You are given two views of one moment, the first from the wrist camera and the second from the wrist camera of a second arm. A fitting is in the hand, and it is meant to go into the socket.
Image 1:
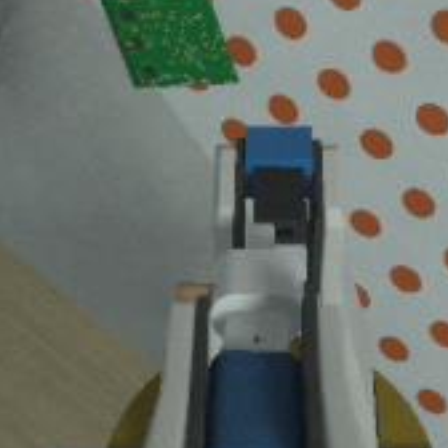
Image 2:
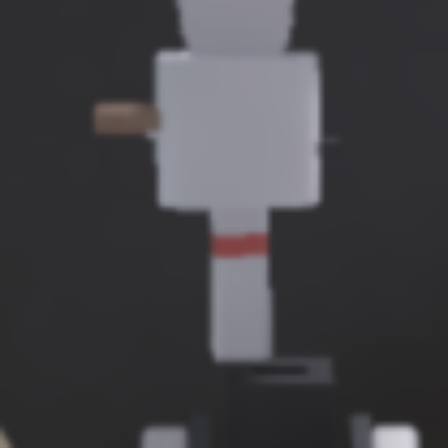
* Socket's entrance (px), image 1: (279, 232)
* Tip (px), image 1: (260, 227)
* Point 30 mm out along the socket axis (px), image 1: (282, 370)
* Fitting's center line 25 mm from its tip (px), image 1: (257, 318)
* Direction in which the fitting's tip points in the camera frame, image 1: [0.02, -0.38, 0.92]
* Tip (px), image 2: (241, 357)
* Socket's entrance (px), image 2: (279, 370)
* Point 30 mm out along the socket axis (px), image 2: (279, 12)
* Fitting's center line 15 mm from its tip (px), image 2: (238, 177)
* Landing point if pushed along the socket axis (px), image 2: (241, 363)
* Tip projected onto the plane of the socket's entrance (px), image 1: (260, 225)

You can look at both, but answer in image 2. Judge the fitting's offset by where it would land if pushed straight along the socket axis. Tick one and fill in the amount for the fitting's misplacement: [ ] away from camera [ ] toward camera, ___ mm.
Away from camera, 2 mm

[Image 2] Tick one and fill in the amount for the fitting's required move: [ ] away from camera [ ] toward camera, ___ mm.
Toward camera, 2 mm

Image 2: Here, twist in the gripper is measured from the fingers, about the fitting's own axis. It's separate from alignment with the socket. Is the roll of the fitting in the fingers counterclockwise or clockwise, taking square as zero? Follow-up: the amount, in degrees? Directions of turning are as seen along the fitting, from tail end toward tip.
Hard to tell from this view: somewhere between 22° clockwise and 8° counterclockwise. I'd look again from closer, or from another side.

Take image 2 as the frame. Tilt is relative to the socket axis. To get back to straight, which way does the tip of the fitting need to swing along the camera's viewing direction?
Away from the camera

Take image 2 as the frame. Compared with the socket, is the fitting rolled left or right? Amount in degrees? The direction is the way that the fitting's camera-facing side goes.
Can't tell exactly from this view: probably between 9° left and 20° right. I'd look again from closer, or from another side.

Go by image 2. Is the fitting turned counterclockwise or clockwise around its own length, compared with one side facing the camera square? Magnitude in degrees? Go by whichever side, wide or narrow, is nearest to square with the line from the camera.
Hard to tell from this view: somewhere between 21° clockwise and 16° counterclockwise. I'd look again from closer, or from another side.
